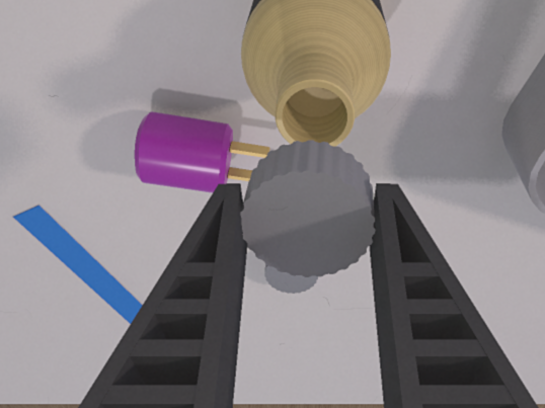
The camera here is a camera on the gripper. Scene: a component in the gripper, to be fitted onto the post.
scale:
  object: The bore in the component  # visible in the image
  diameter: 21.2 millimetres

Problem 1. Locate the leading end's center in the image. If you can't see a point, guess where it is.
(310, 195)

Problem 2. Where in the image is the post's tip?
(314, 118)

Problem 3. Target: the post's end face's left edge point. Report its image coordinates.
(276, 117)

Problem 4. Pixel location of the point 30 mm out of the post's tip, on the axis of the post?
(313, 188)

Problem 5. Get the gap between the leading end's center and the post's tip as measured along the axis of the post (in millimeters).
28 mm

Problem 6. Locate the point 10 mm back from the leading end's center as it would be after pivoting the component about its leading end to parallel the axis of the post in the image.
(309, 225)

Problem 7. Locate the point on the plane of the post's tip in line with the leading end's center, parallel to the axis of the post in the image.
(311, 130)

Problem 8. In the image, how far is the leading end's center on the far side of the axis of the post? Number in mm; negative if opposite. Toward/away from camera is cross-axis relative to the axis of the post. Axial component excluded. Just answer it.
3

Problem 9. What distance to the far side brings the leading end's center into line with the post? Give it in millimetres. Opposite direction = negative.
-3

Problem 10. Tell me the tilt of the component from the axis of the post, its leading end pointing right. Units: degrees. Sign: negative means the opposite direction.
2.2

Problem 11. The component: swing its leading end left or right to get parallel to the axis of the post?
Left
